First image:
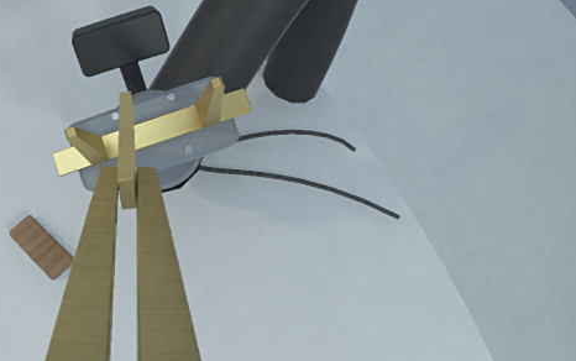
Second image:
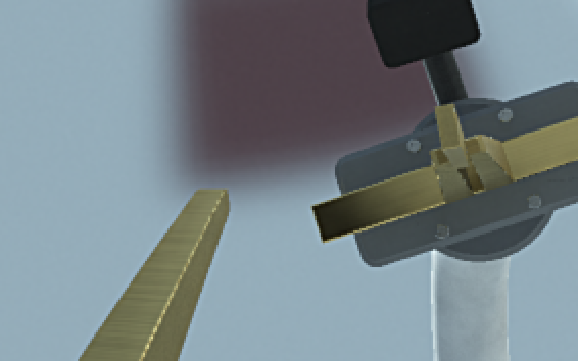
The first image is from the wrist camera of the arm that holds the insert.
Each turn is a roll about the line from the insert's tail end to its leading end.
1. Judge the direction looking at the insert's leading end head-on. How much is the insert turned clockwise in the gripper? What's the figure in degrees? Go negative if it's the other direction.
8
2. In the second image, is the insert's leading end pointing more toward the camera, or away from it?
toward
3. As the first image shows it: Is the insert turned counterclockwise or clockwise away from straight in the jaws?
counterclockwise
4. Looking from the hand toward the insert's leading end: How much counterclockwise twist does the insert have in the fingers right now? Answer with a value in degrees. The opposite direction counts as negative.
8
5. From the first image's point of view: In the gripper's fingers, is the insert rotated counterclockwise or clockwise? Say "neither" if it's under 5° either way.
counterclockwise
